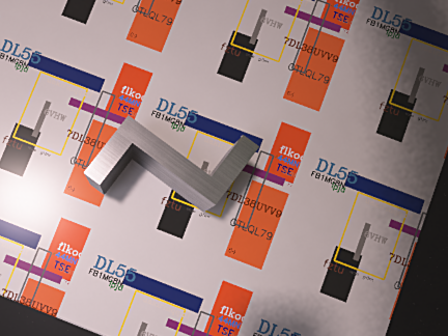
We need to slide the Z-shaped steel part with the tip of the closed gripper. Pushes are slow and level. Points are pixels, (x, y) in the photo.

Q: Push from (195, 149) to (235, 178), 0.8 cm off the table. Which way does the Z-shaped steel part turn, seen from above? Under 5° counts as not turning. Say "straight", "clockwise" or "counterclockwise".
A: clockwise
